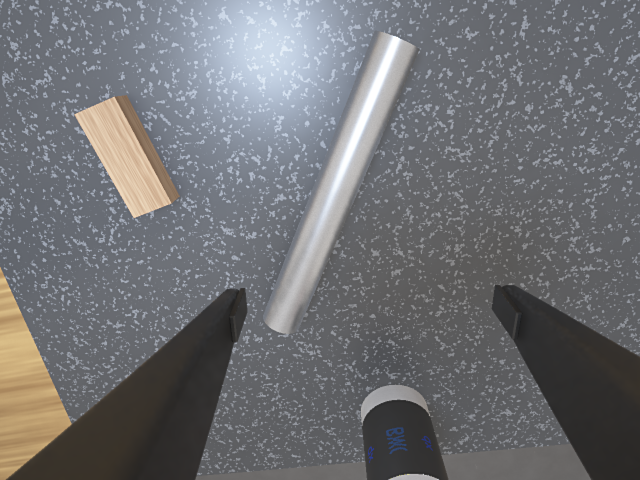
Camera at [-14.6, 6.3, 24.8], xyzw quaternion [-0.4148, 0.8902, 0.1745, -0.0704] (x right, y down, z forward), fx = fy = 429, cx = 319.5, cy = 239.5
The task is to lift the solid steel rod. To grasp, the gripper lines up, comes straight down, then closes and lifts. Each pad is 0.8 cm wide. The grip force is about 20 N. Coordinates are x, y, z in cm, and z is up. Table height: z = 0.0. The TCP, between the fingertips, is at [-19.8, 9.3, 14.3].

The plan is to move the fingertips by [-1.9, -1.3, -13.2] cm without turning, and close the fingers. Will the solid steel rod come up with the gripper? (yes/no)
no

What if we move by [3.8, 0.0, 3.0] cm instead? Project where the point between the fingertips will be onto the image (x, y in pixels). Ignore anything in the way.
[259, 241]

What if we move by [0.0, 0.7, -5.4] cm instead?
[343, 240]

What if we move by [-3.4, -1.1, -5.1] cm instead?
[432, 277]

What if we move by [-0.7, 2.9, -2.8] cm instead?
[309, 318]

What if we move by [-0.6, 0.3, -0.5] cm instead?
[371, 309]

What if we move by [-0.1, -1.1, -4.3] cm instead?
[385, 225]

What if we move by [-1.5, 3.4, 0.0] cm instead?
[310, 392]
